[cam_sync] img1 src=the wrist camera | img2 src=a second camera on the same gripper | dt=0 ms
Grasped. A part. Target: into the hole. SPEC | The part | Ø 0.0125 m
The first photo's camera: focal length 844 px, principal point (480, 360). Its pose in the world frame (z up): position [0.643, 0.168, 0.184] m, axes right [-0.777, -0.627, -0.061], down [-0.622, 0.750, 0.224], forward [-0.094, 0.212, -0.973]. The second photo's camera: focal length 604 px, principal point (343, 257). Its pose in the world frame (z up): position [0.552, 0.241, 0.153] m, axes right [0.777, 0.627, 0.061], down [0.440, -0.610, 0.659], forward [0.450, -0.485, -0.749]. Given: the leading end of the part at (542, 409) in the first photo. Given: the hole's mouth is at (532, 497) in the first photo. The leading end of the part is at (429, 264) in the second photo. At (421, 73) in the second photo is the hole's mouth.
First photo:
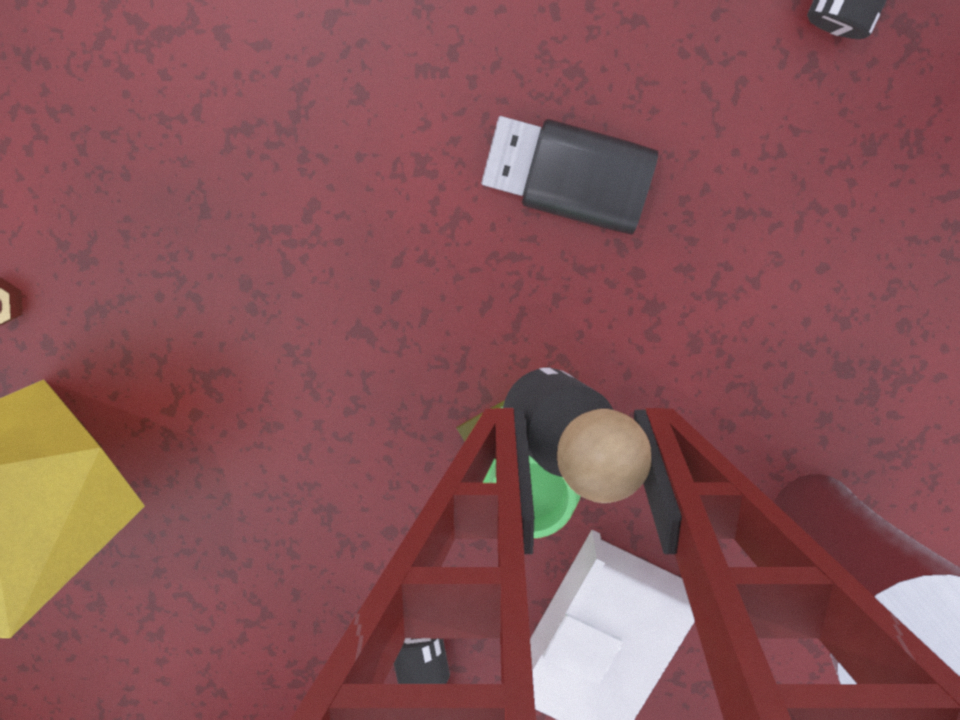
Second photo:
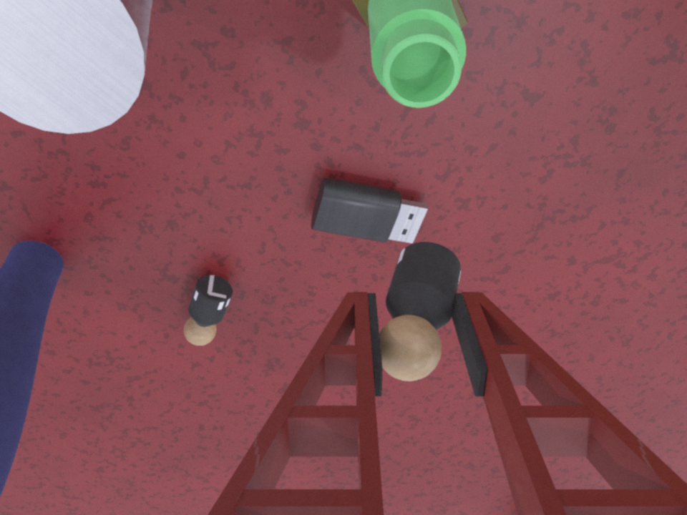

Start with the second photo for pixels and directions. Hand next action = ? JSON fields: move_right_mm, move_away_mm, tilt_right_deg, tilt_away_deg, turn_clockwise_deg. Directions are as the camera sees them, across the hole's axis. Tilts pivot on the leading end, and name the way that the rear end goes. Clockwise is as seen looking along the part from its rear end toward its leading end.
{"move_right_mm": 5.0, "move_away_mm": -24.5, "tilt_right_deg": 15, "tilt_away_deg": 5, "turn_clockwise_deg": 0}

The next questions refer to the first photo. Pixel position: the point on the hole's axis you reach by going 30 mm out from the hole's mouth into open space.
(545, 566)

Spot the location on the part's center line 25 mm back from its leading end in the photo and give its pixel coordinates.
(614, 464)

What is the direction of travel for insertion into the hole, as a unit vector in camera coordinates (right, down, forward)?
[0.00, -0.19, 0.98]

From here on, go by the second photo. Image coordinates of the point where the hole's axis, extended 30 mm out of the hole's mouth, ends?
(438, 155)

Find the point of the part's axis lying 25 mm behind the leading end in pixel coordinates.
(404, 361)

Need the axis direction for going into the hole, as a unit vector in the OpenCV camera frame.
[0.00, -0.69, 0.73]

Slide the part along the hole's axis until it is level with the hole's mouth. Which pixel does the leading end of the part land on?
(415, 172)

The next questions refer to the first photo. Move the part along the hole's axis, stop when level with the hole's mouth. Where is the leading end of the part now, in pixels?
(530, 367)

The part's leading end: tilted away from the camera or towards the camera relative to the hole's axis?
towards
